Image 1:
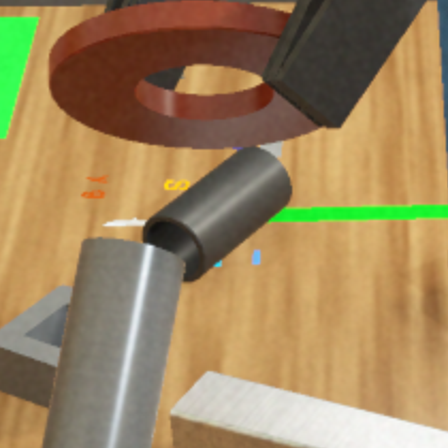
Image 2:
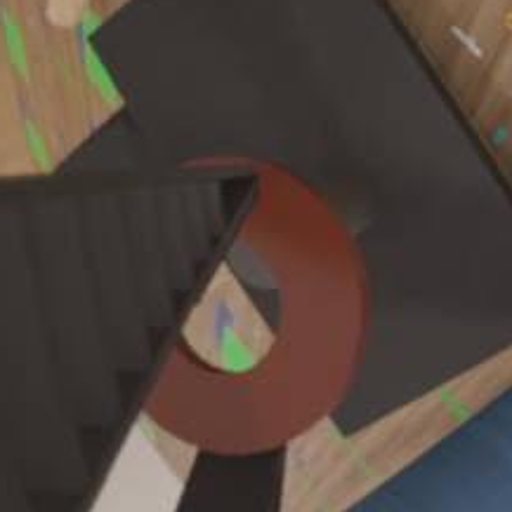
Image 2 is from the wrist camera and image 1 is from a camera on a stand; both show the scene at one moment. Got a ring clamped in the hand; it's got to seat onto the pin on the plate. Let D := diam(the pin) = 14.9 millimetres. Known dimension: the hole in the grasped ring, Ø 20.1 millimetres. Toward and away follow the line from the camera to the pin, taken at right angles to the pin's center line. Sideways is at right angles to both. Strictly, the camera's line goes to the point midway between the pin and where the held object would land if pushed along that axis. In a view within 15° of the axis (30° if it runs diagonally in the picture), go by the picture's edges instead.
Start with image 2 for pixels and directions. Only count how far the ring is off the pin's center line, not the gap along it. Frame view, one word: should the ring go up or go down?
up
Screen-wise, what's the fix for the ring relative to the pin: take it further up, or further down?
Take it further up on the screen.
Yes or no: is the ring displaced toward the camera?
Yes
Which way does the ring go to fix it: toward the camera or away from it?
Away from the camera, 2.1 mm.
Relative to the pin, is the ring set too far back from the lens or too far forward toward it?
Too far forward toward the lens, 2.1 mm.
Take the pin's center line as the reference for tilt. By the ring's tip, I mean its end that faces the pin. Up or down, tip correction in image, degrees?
Up 12.6°
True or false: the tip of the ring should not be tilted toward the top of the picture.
False
